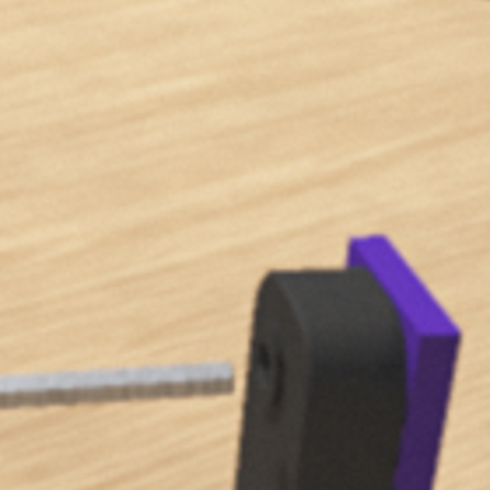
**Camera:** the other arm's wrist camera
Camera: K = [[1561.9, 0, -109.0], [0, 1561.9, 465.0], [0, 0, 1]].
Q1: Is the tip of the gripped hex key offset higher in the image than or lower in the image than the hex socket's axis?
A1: lower

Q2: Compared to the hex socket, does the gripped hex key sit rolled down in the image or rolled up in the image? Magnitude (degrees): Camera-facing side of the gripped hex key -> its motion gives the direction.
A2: Can't tell exactly from this view: somewhere between 10.0° up and 32.0° down. I'd look again from closer, or from another side.

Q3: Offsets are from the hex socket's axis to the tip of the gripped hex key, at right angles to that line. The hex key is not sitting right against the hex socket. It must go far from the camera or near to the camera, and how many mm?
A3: Far from the camera, by 3.3 mm.
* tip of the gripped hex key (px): (231, 378)
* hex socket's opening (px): (263, 365)
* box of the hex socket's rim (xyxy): [258, 346, 269, 384]
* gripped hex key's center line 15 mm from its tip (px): (117, 385)
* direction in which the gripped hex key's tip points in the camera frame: [1.00, -0.06, -0.06]
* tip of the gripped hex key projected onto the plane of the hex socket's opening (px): (270, 376)
